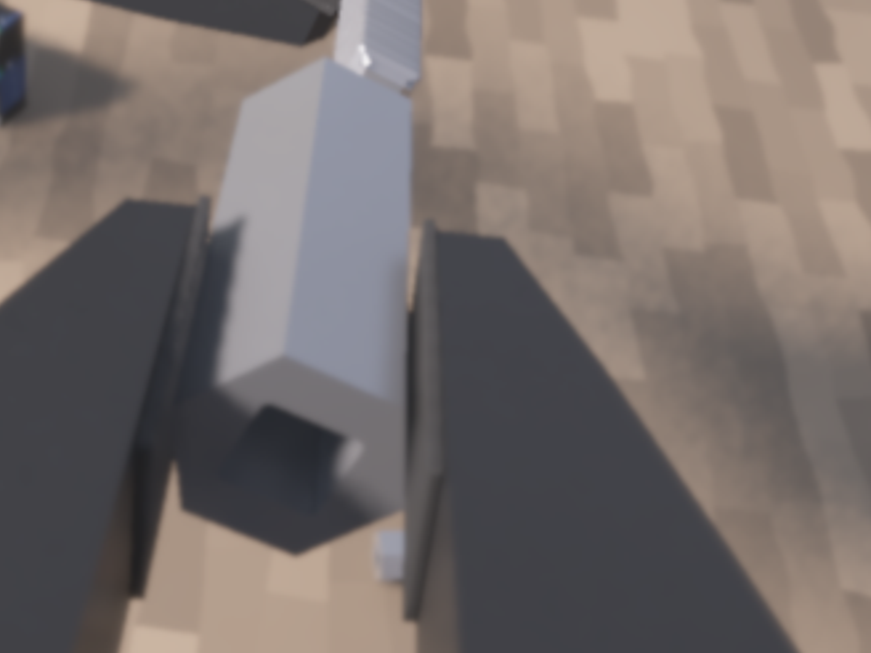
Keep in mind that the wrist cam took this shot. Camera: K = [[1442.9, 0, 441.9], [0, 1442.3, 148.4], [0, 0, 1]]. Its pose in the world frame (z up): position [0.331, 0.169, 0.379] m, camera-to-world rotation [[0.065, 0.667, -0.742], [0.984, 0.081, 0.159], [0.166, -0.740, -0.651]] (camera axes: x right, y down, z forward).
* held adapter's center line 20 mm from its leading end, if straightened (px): (312, 276)
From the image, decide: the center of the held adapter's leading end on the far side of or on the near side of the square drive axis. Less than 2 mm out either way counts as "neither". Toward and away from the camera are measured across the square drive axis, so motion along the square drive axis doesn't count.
neither
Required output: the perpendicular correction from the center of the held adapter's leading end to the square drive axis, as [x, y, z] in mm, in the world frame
[0.3, 3.5, 0.1]
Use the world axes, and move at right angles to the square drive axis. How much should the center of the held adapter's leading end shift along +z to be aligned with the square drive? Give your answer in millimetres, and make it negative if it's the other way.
0.1
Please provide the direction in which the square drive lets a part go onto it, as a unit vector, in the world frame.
[-0.97, 0.09, -0.21]
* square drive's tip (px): (374, 93)
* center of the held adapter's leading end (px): (329, 140)
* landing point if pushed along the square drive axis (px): (335, 89)
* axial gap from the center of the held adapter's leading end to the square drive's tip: 9.5 mm
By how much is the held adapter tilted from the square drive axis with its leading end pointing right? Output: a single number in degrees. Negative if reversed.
0
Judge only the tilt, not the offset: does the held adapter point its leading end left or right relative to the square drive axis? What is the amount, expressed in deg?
0 degrees
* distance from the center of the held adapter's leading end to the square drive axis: 3.5 mm
